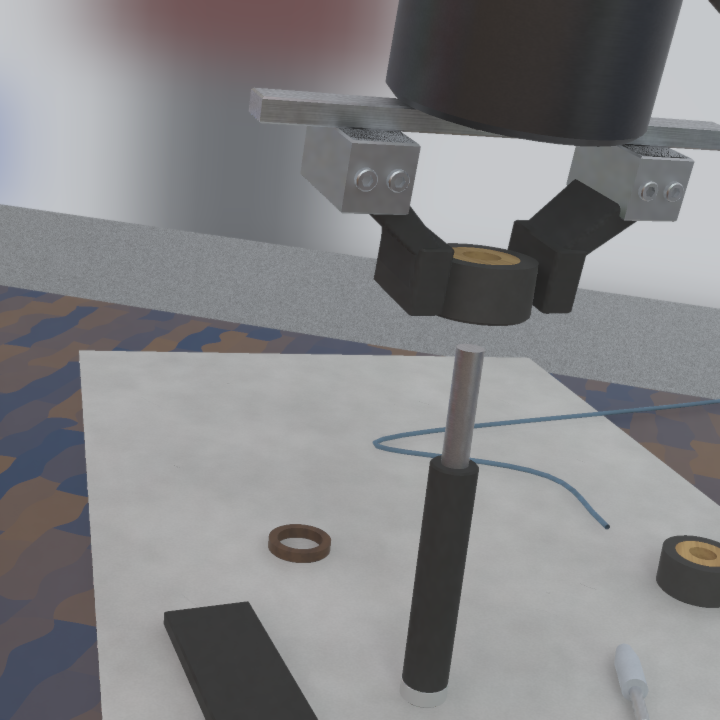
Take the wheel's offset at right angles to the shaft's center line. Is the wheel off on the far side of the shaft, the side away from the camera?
No
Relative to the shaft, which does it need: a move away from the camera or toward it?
away
